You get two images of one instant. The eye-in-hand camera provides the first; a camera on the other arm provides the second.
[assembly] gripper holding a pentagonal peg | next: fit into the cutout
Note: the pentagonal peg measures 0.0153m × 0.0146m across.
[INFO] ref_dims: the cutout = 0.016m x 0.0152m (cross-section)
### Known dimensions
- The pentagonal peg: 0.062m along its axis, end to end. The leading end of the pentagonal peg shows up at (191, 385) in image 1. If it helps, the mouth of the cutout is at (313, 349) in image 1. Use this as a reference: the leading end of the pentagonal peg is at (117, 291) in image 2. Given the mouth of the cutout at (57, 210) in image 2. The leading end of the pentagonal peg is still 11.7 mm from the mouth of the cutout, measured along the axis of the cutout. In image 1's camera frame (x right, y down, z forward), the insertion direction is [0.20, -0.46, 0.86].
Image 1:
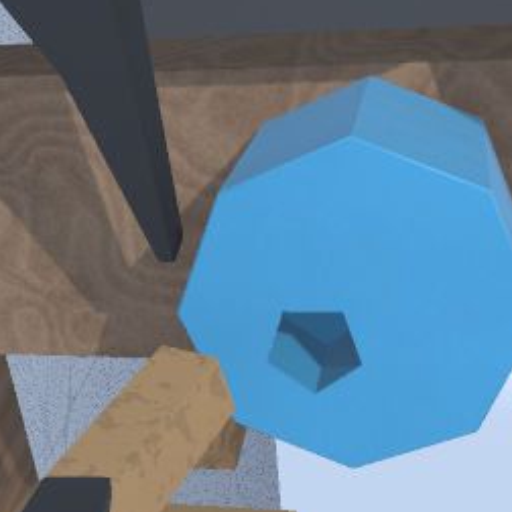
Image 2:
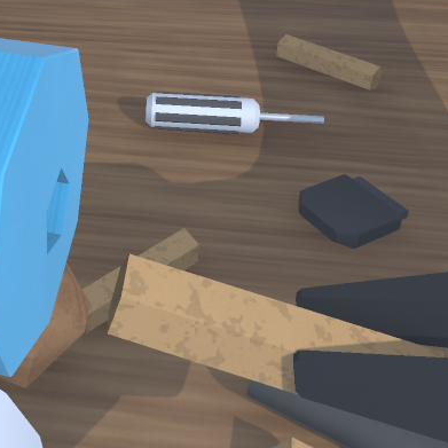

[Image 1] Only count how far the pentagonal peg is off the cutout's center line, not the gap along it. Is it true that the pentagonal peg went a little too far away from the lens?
Yes
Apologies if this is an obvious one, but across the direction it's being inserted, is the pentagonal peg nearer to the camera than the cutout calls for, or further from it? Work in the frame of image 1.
further
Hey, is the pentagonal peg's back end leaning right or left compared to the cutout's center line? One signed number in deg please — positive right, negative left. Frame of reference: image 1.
-11
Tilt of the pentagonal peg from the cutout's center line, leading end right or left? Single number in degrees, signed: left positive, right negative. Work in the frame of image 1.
-11
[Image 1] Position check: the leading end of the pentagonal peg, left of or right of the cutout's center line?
Left
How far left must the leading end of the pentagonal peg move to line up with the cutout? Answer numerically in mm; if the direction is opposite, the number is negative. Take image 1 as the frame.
-16.5
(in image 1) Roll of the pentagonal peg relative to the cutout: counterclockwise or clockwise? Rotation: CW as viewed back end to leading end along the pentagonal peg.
Clockwise
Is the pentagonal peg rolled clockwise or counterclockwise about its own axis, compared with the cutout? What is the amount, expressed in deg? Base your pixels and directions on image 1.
Clockwise, 4°
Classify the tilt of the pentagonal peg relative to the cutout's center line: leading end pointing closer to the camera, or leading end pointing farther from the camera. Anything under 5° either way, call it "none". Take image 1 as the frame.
Closer
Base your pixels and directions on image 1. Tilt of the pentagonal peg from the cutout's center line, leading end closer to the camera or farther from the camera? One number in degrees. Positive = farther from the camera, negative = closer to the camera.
-11
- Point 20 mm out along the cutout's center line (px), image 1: (297, 409)
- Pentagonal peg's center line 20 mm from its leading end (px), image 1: (130, 460)
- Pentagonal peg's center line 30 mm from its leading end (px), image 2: (266, 339)
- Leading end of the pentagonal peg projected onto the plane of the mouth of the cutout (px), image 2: (59, 279)
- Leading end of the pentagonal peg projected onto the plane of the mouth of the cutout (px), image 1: (206, 352)
